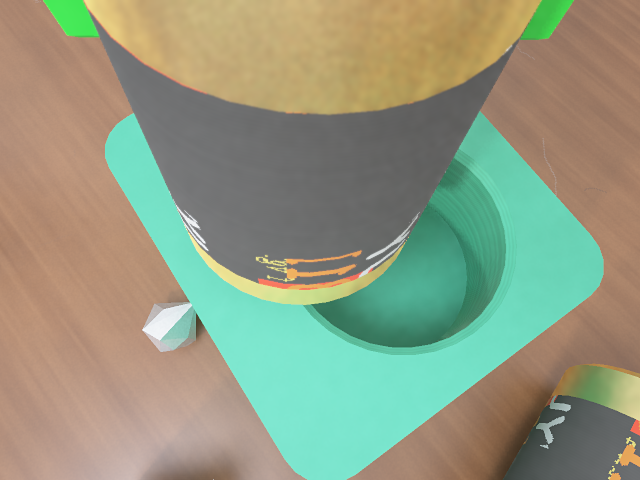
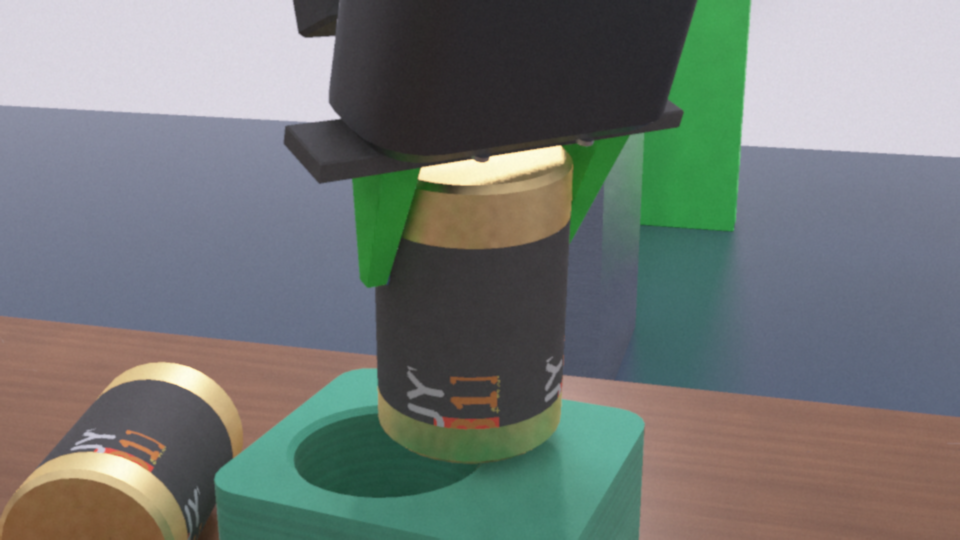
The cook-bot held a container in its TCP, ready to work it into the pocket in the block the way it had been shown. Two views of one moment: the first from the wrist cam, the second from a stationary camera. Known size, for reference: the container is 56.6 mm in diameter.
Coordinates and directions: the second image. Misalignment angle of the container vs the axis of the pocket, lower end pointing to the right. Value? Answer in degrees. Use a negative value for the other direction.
-1
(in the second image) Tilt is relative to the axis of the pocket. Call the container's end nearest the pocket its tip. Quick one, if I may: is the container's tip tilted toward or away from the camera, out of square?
Away
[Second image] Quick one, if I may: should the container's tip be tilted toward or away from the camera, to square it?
Toward
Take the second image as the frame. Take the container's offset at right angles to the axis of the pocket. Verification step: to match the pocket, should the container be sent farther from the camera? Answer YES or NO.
NO
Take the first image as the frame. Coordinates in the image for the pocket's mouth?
x=397, y=233
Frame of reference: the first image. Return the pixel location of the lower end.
x=299, y=197
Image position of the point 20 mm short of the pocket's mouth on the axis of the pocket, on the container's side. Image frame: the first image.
x=412, y=203
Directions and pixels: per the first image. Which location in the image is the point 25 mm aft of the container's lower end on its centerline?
x=302, y=138
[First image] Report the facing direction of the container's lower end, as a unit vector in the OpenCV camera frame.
[-0.06, 0.40, 0.91]
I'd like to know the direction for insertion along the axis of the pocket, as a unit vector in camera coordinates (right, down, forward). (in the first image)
[-0.02, 0.32, 0.95]
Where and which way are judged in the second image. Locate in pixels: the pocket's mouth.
x=388, y=447
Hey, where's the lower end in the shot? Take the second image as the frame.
x=469, y=416
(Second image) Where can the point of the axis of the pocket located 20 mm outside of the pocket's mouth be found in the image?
x=386, y=387
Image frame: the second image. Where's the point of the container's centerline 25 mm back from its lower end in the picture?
x=470, y=344
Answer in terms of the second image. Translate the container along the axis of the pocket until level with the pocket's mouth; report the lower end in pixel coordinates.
x=469, y=435
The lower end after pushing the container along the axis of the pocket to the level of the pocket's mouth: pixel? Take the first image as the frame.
x=300, y=207
